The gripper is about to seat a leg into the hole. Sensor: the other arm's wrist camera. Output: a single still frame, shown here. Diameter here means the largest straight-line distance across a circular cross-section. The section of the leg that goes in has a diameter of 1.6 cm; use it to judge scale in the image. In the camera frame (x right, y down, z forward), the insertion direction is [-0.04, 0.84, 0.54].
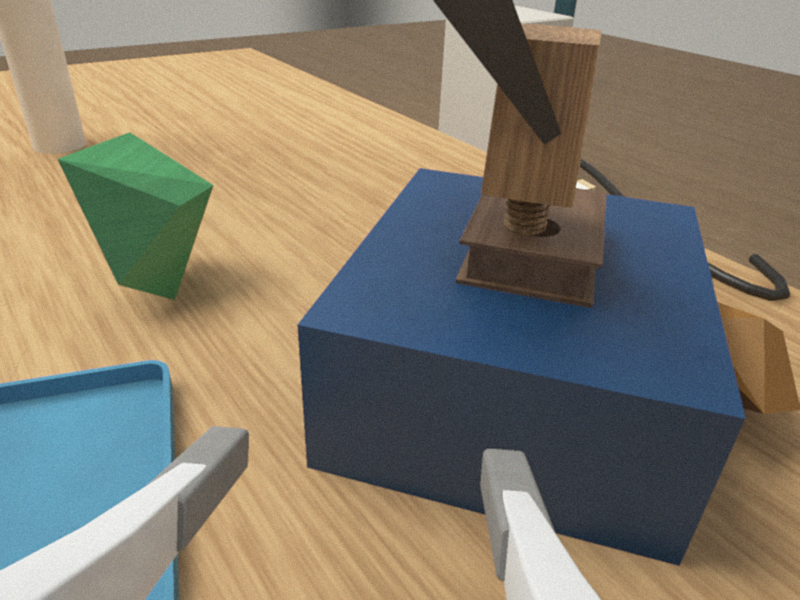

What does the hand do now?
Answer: Shift the leg 4 mm right and 1 mm away from the camera. Then slide it straight in.

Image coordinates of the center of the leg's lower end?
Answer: (524, 225)

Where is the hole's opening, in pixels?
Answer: (536, 226)

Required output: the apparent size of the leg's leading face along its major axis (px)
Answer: 40 px

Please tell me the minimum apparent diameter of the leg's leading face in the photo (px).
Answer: 17 px

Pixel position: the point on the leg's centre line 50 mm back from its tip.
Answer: (546, 86)

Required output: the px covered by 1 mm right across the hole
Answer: 2.8

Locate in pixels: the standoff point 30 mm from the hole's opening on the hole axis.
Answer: (549, 146)

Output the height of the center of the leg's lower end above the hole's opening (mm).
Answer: 0 mm

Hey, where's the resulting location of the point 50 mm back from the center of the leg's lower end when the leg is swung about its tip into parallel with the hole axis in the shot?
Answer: (546, 86)

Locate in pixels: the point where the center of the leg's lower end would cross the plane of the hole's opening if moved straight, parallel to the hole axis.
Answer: (524, 226)

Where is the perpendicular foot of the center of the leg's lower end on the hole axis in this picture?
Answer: (536, 225)

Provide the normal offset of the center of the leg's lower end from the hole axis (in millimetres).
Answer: 5 mm
